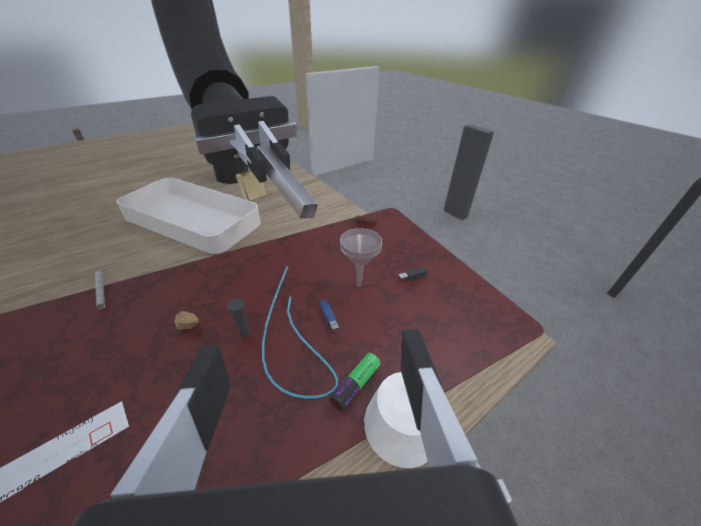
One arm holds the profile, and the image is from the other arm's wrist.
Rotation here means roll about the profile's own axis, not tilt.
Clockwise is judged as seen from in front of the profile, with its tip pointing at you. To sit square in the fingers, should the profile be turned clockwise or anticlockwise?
Anticlockwise
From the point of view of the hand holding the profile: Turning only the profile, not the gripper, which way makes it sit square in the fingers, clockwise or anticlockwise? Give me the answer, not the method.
Clockwise
